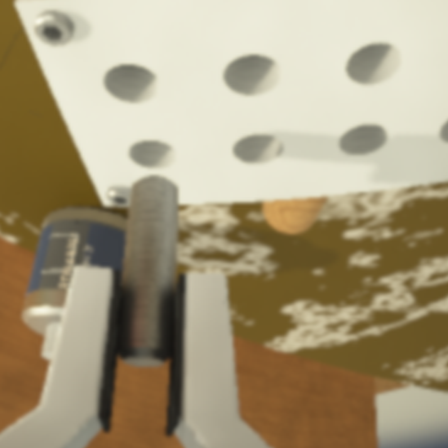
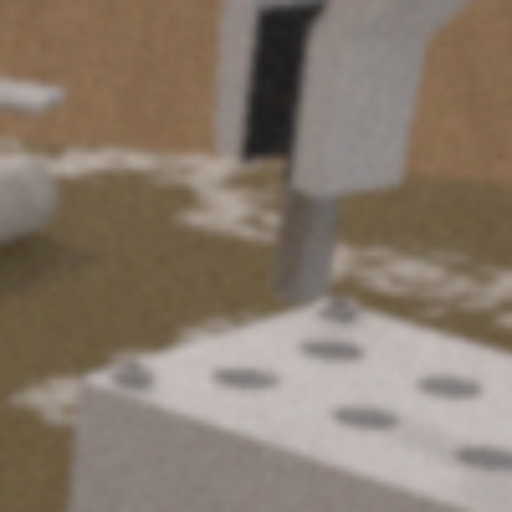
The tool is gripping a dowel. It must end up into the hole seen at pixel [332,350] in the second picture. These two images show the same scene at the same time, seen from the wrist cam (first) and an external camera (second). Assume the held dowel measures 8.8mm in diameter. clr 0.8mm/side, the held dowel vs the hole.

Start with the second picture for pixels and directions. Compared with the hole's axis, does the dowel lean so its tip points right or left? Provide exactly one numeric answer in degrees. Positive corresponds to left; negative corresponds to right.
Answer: 2
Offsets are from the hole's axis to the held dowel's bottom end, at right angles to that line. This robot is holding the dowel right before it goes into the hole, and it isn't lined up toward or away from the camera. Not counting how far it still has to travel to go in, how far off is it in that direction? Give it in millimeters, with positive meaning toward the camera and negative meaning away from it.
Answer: +13 mm
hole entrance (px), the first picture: (131, 84)
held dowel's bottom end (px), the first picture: (155, 183)
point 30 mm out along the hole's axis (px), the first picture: (106, 233)
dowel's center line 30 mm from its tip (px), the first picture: (144, 342)
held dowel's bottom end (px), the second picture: (299, 296)
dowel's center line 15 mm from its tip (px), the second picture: (311, 200)
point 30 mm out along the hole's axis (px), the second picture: (349, 160)
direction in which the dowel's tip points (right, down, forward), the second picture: [-0.09, 0.96, 0.25]
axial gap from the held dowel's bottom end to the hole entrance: 12 mm
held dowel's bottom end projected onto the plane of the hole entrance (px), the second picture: (292, 373)
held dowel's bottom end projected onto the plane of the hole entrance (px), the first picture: (160, 132)
